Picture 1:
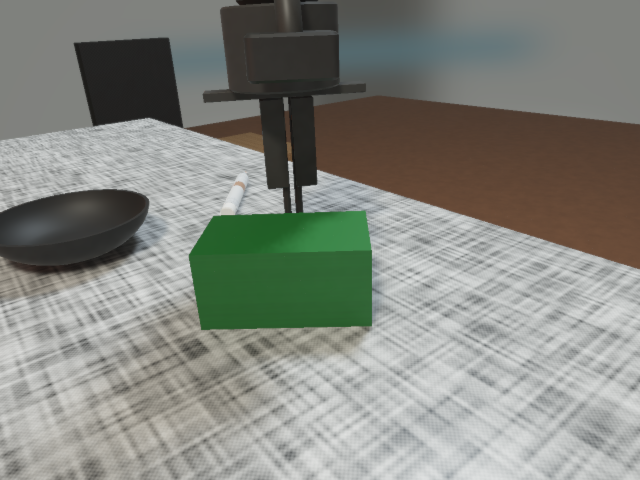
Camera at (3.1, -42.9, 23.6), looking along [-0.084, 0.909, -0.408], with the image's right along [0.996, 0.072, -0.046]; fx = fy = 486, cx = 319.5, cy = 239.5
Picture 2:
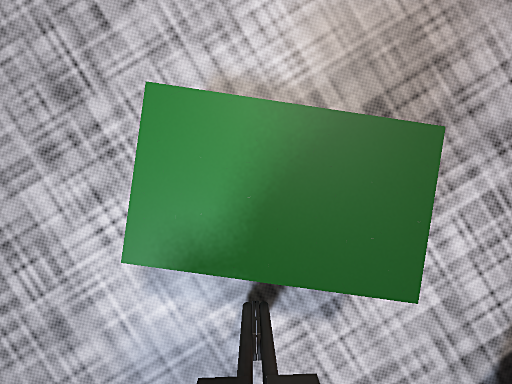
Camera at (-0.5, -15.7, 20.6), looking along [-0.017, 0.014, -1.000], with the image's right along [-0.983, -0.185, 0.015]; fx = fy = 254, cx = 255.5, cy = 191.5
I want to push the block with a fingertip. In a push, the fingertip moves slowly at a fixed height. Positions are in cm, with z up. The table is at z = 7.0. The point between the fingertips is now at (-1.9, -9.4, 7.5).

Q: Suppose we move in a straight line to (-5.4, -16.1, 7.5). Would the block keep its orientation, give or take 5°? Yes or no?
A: No
